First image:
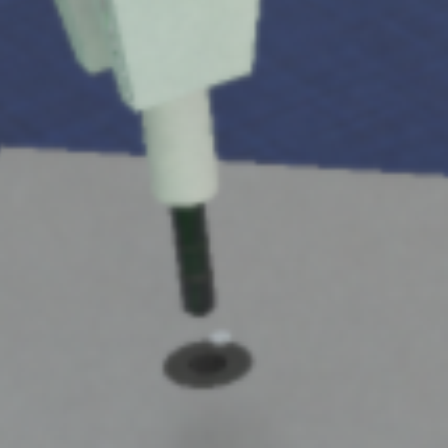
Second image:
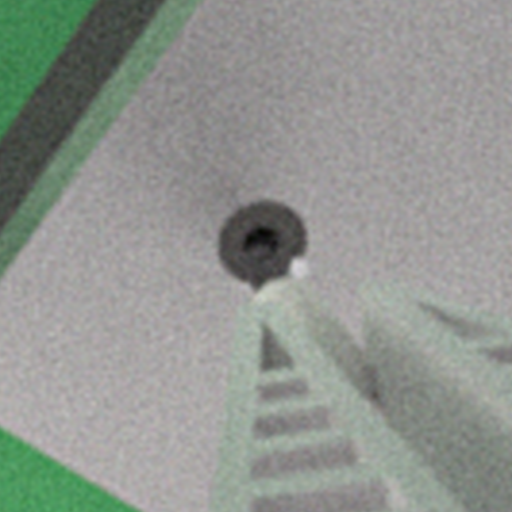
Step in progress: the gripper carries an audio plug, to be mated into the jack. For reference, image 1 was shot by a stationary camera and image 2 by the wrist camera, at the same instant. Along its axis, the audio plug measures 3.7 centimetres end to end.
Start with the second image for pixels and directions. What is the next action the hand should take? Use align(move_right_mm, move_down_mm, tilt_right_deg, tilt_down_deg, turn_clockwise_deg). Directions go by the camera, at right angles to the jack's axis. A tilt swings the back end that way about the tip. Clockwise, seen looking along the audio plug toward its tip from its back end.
align(2.0, 0.5, -1, -1, 0)
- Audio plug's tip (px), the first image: [200, 310]
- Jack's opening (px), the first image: [208, 364]
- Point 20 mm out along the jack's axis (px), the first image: [184, 194]
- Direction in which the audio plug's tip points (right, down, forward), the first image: [-0.02, 0.77, 0.63]
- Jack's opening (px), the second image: [262, 243]
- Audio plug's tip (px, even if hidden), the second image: [257, 260]
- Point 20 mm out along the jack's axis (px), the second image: [304, 307]
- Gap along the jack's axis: 7.7 mm
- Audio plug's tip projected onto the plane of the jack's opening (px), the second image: [243, 238]
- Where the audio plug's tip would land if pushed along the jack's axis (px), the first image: [208, 374]
